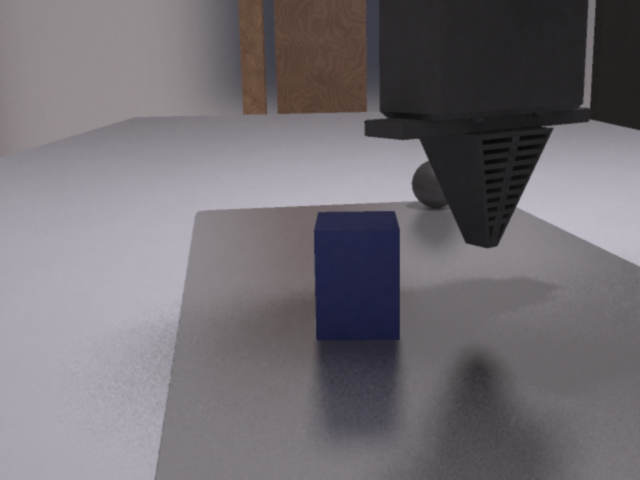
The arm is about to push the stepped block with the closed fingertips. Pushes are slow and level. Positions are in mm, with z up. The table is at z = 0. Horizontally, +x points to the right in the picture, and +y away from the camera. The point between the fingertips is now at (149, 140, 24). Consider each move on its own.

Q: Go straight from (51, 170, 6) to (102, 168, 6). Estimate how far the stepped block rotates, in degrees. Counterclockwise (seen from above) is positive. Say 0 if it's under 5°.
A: -23

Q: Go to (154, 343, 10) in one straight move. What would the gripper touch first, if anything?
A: The ball

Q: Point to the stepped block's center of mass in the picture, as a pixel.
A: (357, 270)

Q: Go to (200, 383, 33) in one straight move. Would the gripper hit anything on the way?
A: No

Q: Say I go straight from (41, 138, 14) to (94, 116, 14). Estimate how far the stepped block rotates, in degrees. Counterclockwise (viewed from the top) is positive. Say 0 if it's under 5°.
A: 23

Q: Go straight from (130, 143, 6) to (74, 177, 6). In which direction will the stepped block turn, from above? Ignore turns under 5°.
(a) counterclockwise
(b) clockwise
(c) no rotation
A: a

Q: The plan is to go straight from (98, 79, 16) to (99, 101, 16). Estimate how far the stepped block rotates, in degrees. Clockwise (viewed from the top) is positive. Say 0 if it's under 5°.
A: 0

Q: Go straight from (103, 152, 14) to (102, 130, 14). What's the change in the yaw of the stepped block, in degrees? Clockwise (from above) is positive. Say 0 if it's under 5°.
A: 0

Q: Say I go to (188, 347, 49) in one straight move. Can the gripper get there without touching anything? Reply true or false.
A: true

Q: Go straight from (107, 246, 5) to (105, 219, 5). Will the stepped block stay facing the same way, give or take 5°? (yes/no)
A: yes

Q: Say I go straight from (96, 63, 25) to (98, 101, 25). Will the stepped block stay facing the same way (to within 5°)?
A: Yes.

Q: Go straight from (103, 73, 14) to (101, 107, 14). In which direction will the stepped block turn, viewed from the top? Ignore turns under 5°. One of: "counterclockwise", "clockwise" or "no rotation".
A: no rotation

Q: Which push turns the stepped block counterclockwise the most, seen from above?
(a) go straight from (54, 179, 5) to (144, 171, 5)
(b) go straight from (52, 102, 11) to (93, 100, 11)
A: (b)

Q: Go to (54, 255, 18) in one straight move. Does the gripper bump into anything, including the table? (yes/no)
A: no
